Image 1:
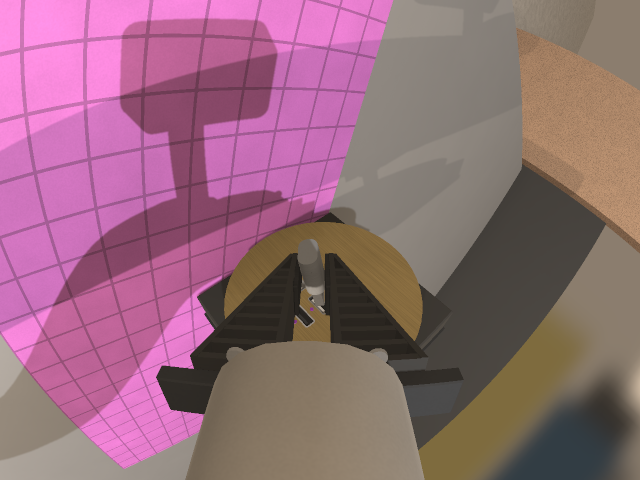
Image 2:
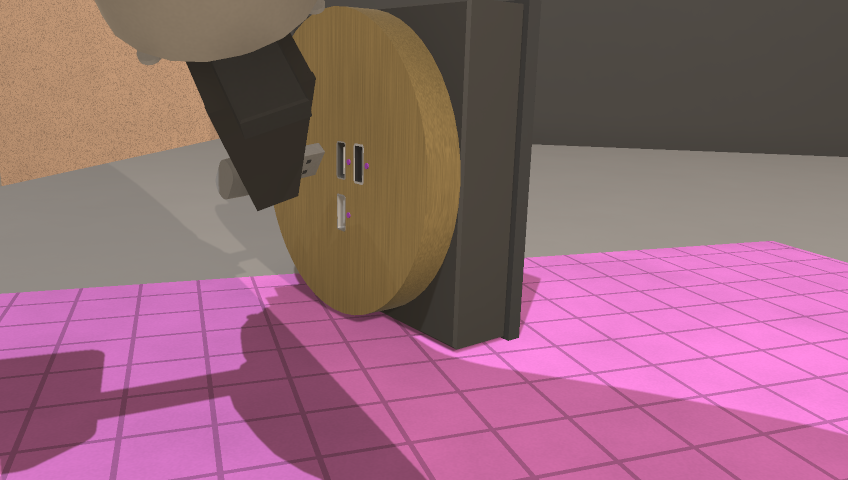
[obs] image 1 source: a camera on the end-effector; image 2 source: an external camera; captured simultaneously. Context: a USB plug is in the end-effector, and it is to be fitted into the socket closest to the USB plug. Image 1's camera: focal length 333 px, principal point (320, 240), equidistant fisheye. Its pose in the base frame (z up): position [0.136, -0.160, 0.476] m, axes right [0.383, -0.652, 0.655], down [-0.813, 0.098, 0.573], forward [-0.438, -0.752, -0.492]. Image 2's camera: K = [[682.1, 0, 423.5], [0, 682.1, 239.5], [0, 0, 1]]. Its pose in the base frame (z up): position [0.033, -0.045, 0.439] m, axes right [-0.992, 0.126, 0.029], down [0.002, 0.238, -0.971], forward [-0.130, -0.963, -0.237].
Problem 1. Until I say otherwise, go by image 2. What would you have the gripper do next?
Swing the USB plug's back end 8° toward the top of the picture and 4° further from the camera, pivoting on its tip. Turn it 41° anticlockwise, as seen from its back end. Move the USB plug 1 mm toward the bottom of the picture and 1 mm further from the camera. Then guide it straight in.
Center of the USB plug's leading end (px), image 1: (320, 296)
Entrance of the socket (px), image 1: (319, 303)
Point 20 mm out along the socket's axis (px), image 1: (319, 283)
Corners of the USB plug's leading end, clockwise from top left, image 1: (315, 286), (324, 286), (324, 305), (315, 306)
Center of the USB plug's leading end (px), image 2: (317, 158)
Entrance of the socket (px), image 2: (341, 160)
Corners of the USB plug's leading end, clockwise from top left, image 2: (318, 142), (325, 151), (315, 175), (309, 165)
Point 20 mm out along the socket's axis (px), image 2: (290, 163)
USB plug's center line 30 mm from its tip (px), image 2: (239, 176)
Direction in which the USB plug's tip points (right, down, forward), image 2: [0.73, -0.26, 0.63]
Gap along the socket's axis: 10 mm
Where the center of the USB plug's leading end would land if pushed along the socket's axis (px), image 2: (341, 157)
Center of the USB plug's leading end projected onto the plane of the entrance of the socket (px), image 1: (320, 305)

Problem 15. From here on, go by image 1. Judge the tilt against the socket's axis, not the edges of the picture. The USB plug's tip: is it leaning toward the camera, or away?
toward

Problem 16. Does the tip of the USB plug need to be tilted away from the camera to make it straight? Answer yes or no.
yes
